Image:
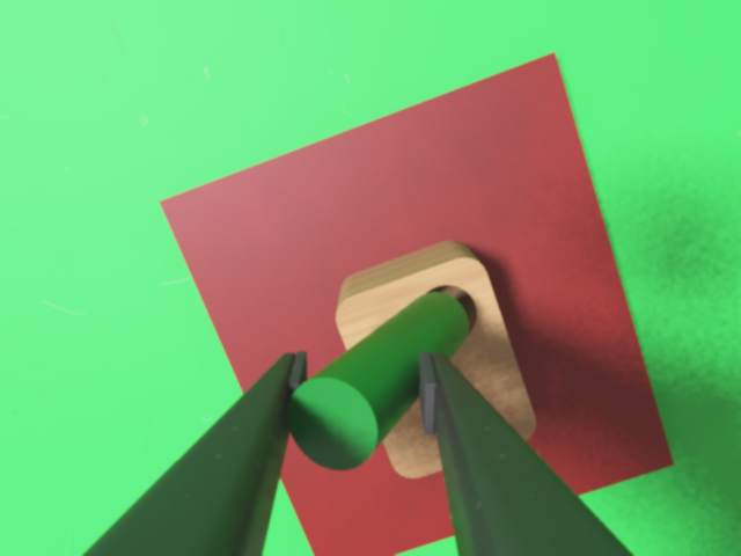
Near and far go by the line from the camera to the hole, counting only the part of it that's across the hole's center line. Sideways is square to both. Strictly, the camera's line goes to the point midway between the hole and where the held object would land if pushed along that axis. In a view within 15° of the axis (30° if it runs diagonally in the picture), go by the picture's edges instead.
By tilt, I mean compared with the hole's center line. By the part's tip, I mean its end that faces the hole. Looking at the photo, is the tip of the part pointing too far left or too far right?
It's pointing too far right.

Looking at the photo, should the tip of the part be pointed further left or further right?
It should be pointed further left.

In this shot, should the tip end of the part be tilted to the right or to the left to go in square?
It should be tilted to the left.

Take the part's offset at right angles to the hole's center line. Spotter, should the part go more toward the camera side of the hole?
No

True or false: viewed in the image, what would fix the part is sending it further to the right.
True

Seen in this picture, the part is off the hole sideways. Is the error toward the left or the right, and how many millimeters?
Toward the left, 3.3 mm
